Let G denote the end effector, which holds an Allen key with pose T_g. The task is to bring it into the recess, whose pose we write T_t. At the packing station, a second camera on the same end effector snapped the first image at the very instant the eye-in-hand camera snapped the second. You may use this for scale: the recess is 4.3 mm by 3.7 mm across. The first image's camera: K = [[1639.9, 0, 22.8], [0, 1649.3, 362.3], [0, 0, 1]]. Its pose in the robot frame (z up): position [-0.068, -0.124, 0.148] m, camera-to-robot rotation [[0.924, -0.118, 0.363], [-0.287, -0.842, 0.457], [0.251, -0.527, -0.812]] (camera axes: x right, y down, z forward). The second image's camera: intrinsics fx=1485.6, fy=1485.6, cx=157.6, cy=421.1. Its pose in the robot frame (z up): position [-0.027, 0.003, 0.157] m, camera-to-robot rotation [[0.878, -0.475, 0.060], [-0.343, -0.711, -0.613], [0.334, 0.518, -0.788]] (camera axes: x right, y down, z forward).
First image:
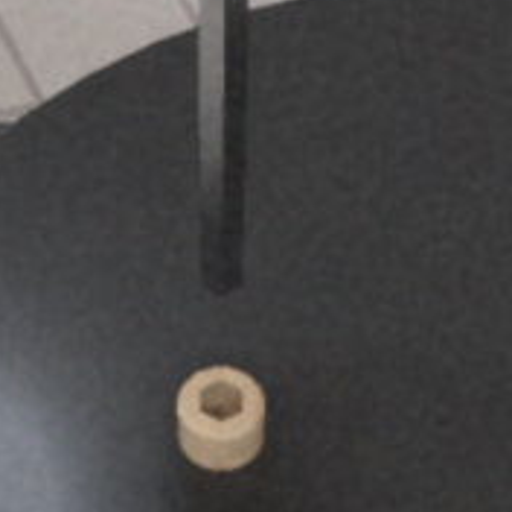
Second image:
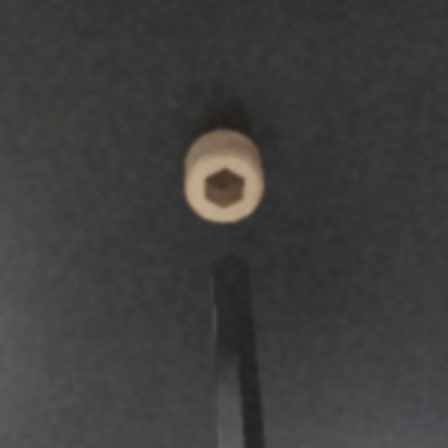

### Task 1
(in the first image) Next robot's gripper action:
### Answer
It's lined up and straight, so push it straight in.
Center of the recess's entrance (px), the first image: (221, 400)
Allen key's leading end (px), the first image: (222, 279)
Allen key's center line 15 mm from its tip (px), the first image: (222, 145)
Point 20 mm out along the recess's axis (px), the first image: (222, 252)
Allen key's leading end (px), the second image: (230, 270)
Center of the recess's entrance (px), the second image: (224, 188)
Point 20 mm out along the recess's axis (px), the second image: (231, 289)
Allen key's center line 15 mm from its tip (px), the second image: (236, 363)
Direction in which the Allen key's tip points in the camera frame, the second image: [0.01, -0.55, 0.83]
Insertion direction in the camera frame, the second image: [0.01, -0.55, 0.84]
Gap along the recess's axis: 16.7 mm
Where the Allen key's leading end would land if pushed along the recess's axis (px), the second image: (224, 188)
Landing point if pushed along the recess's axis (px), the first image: (221, 400)
